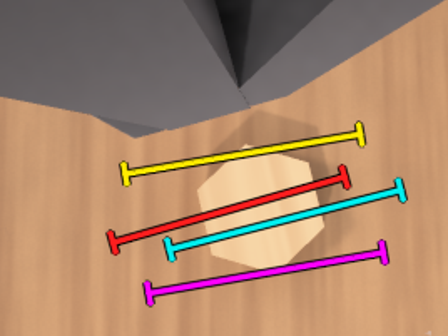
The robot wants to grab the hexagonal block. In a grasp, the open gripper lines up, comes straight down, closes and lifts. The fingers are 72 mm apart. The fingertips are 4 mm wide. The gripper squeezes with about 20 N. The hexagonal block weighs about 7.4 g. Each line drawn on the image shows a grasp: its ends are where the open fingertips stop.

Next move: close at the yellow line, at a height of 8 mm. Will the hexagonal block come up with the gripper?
No
